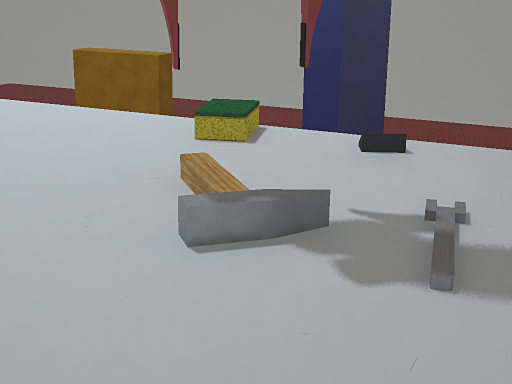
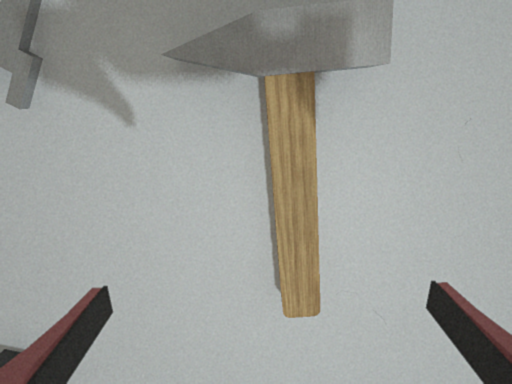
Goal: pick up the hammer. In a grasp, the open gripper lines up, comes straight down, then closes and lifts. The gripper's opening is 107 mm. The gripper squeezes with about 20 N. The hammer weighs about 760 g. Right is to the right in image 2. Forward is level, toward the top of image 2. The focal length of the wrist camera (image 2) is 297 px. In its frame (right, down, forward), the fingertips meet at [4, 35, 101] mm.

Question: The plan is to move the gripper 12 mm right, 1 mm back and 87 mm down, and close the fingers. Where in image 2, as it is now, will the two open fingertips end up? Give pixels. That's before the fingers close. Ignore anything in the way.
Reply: [197, 205] and [371, 202]

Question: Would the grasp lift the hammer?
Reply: No

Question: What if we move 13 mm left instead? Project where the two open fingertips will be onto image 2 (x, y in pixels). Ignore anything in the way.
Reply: [71, 298] and [387, 293]
